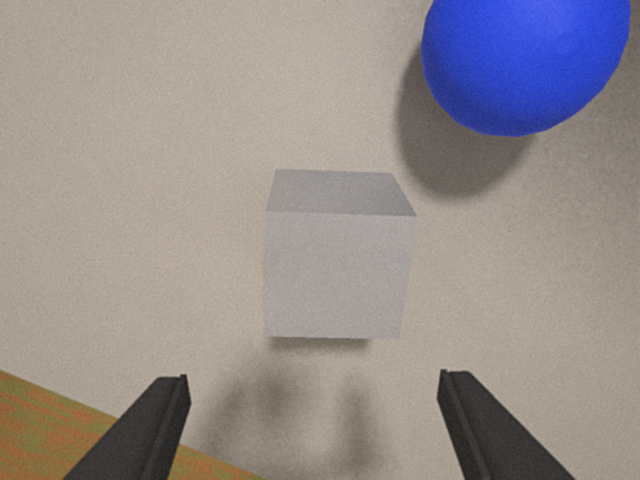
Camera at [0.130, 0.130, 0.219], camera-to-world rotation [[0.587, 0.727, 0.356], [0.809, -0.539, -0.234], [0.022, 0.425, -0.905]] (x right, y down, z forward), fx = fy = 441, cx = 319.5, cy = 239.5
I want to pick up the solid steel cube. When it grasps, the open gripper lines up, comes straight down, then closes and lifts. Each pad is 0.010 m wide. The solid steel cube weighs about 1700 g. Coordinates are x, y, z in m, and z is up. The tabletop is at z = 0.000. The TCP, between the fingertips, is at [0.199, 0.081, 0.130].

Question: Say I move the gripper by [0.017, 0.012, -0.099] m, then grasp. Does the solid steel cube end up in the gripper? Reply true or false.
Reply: false
